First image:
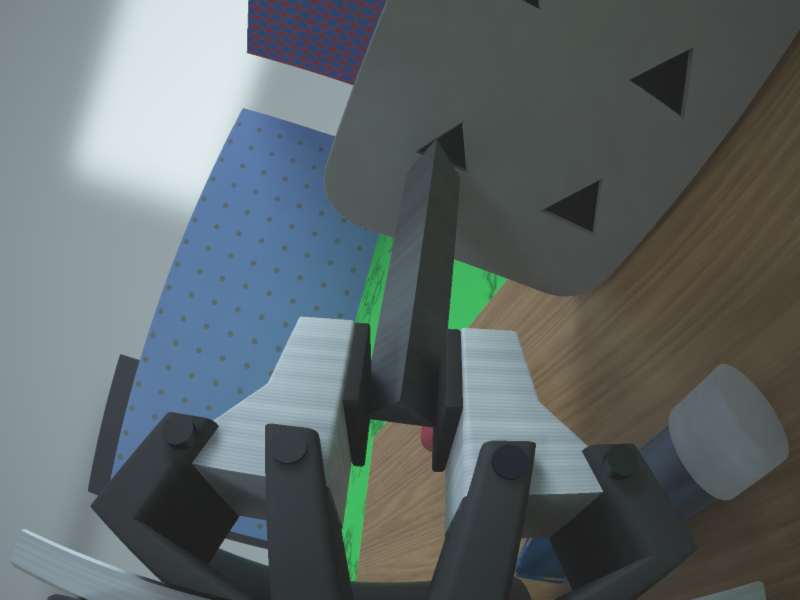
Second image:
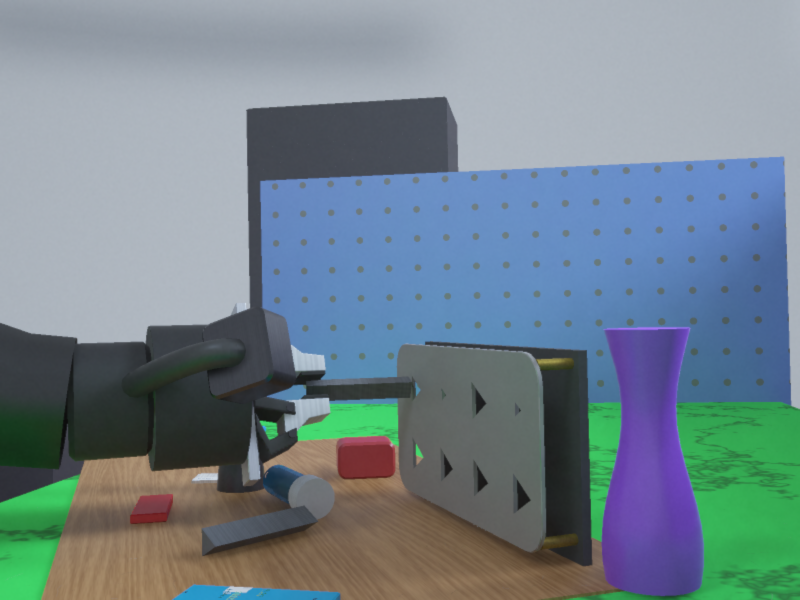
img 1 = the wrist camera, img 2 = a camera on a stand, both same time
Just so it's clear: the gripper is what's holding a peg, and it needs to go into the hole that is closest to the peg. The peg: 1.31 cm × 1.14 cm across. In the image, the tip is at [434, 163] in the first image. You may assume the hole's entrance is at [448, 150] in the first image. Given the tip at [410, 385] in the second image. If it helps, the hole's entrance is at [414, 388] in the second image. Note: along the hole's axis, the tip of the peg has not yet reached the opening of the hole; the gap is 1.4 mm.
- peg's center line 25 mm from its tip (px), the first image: [424, 241]
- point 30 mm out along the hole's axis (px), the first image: [452, 222]
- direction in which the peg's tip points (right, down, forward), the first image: [0.13, -0.84, 0.53]
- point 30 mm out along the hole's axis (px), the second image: [366, 391]
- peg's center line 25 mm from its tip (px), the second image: [368, 387]
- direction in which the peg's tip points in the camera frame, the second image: [0.99, -0.02, 0.14]
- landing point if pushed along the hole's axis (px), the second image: [412, 385]
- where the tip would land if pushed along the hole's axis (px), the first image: [434, 161]

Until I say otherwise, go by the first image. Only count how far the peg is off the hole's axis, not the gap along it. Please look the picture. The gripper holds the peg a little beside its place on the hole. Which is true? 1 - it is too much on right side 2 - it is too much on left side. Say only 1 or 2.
2

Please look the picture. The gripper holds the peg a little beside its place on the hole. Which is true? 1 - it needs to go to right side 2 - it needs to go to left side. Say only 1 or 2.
1

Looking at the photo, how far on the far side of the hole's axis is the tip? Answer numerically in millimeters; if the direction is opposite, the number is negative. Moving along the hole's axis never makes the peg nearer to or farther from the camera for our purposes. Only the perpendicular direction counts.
3

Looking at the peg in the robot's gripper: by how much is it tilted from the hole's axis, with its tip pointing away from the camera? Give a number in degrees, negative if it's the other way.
-11.3

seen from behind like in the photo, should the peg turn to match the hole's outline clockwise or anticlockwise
clockwise

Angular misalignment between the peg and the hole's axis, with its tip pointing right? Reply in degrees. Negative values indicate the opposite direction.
5.2

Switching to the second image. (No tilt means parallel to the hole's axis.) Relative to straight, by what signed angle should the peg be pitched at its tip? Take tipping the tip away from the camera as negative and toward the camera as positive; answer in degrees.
-12.4°

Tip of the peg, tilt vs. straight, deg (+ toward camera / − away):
12.4°
